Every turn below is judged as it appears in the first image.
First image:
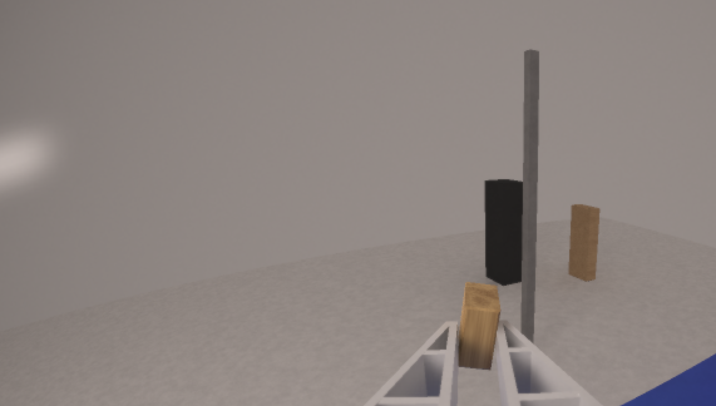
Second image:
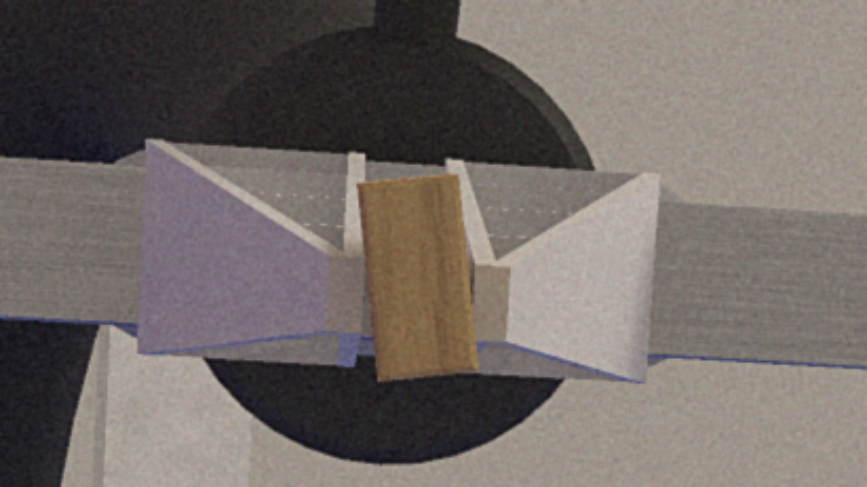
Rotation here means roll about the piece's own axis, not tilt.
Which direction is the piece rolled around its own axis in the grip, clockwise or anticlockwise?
Clockwise
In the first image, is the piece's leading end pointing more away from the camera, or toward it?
Away
